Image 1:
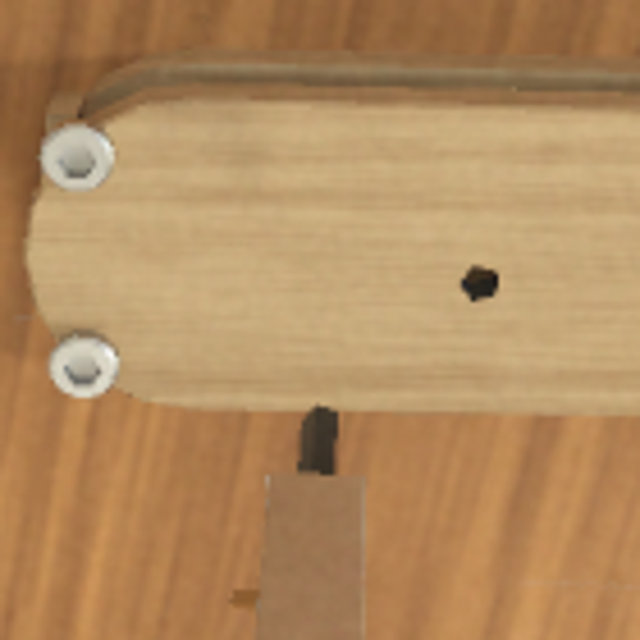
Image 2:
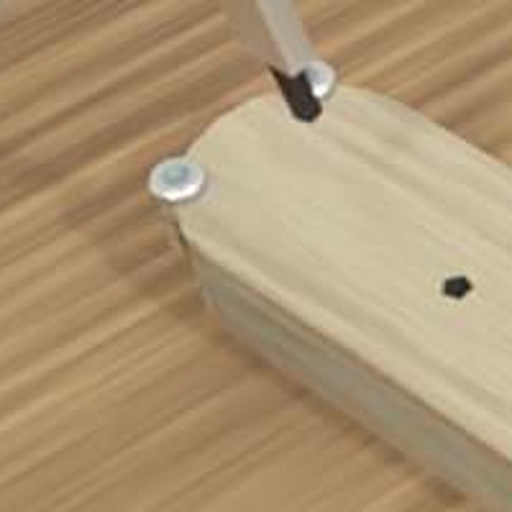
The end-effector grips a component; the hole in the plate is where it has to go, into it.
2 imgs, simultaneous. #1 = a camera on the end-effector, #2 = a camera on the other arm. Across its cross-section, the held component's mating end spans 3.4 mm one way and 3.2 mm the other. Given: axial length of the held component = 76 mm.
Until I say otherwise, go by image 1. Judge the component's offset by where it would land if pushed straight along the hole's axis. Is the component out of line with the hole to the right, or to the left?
left
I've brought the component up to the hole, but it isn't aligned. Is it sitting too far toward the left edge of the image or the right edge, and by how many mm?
The left edge, 15 mm
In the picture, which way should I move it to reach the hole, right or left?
right
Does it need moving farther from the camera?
No.
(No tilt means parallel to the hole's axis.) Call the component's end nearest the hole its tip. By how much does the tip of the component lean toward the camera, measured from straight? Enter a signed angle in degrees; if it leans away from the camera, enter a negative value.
8.8°
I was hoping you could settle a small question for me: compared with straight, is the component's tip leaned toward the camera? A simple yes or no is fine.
Yes
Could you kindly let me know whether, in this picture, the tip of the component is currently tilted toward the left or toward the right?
The tip is tilted toward the right.
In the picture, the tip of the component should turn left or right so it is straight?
left
